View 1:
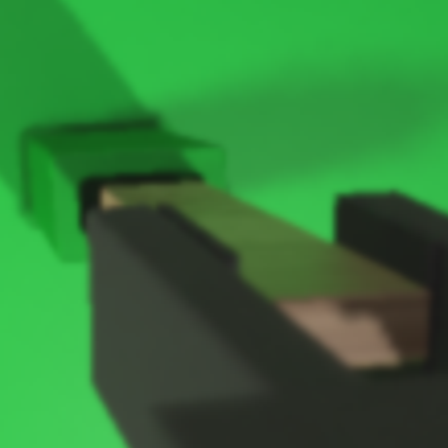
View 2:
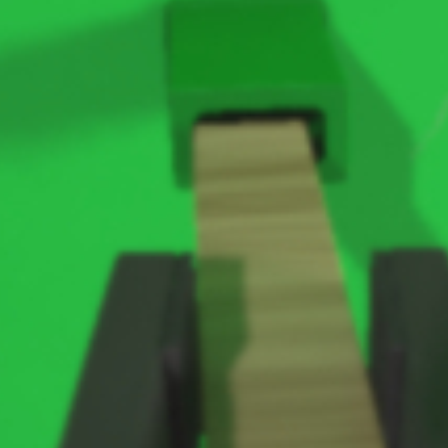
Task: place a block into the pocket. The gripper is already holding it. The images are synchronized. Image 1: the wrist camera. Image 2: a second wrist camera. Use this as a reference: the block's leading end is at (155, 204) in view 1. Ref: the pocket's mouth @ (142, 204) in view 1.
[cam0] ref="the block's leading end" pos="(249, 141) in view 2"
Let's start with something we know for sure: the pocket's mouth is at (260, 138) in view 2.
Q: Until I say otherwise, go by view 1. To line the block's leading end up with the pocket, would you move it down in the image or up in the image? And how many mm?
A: 0 mm
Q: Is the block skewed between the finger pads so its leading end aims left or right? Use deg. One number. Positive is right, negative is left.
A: 4
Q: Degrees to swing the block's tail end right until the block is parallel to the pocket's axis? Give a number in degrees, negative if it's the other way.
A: 0
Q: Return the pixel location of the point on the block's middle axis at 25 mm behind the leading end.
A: (190, 227)
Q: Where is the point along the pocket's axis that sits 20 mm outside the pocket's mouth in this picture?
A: (167, 221)
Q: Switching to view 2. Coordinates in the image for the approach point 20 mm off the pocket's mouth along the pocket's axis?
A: (269, 190)
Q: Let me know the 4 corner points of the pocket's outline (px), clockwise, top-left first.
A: (192, 111), (327, 105), (326, 164), (195, 170)
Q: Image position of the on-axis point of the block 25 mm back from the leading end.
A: (258, 209)
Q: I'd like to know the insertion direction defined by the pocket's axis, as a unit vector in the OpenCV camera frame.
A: [-0.10, -0.59, 0.80]
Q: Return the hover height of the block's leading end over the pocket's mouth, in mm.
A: 1
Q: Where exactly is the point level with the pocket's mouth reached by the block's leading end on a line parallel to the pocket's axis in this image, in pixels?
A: (248, 138)
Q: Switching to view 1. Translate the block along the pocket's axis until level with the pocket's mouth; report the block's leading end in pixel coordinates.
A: (154, 203)
